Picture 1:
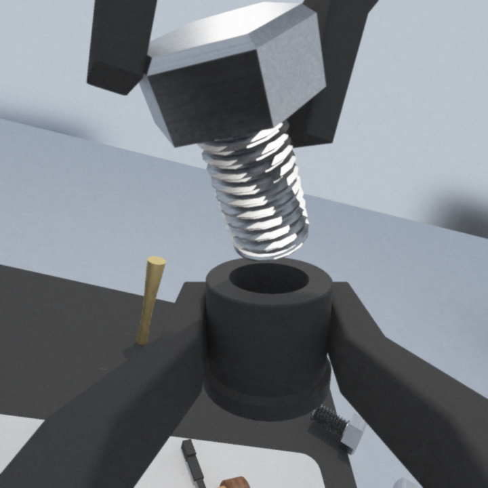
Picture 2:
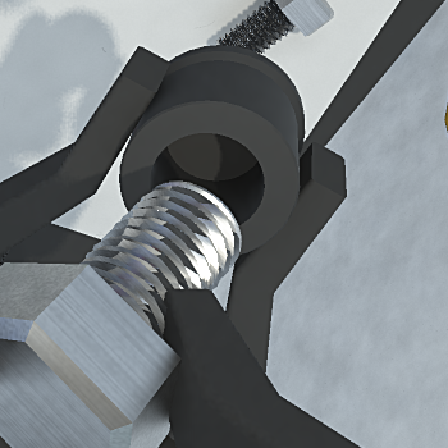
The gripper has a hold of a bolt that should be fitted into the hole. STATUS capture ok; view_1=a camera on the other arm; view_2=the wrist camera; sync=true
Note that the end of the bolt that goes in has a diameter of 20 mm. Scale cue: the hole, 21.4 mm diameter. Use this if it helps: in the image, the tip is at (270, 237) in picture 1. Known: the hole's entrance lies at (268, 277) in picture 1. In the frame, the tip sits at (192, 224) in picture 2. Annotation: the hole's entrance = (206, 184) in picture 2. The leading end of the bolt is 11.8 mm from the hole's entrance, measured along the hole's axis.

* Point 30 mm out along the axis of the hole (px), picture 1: (272, 162)
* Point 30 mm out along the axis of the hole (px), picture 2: (190, 267)
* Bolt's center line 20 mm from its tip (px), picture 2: (134, 291)
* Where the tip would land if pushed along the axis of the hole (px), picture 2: (198, 195)
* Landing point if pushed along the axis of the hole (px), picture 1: (269, 280)

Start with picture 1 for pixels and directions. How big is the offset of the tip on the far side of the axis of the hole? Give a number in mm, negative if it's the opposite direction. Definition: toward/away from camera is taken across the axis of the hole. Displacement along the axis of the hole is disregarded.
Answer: -2.7

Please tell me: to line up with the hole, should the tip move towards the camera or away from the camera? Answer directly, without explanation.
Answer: Away

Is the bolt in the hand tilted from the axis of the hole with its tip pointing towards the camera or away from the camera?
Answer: Away

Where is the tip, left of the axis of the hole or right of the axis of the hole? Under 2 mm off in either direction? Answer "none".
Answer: none

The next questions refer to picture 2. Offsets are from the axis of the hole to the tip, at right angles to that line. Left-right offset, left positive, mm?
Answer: 0.9 mm
